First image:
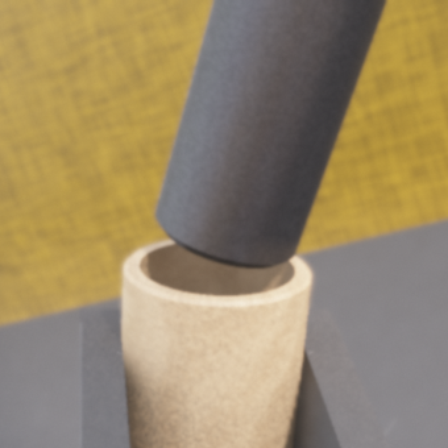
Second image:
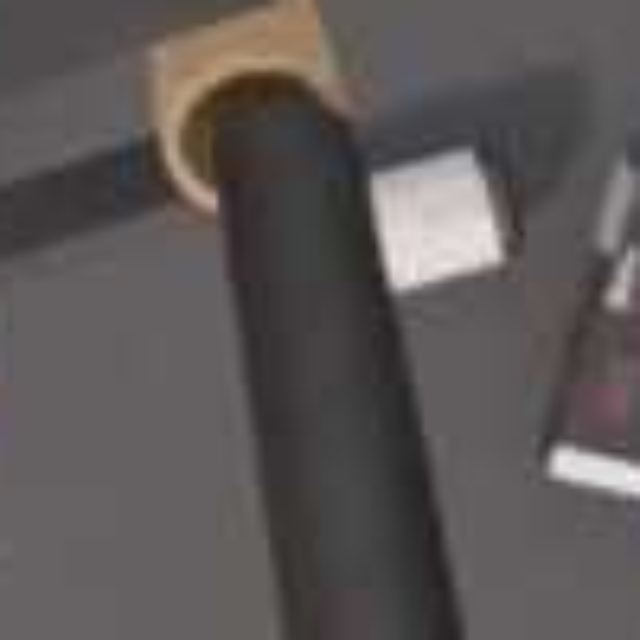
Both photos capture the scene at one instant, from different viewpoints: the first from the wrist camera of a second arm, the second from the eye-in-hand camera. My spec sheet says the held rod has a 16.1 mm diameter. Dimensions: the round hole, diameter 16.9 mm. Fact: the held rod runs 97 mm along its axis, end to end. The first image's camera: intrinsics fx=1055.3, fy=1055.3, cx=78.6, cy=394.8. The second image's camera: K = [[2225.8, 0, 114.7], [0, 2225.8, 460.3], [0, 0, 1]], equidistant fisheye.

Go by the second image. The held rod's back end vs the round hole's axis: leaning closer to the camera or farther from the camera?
farther
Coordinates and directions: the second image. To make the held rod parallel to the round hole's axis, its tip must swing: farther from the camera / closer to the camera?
farther
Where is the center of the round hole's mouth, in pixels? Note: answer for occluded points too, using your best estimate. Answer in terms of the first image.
[216, 266]
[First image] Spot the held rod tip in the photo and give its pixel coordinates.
[223, 239]
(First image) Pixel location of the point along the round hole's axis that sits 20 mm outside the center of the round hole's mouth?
[228, 78]
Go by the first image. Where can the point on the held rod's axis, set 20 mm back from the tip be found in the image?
[280, 59]
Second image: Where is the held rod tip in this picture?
[285, 147]
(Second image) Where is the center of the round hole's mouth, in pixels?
[257, 138]
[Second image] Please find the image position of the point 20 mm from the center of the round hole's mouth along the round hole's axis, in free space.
[281, 237]
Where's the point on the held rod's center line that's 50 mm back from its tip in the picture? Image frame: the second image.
[353, 519]
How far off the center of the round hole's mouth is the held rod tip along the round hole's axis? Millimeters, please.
2 mm
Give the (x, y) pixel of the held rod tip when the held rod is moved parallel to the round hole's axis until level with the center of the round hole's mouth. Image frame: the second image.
[282, 136]
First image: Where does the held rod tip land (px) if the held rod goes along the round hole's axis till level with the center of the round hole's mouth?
[221, 258]
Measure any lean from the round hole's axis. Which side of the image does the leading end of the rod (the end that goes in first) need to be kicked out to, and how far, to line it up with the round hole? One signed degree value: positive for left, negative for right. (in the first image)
-13°
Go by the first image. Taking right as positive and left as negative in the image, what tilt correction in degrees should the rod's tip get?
13°
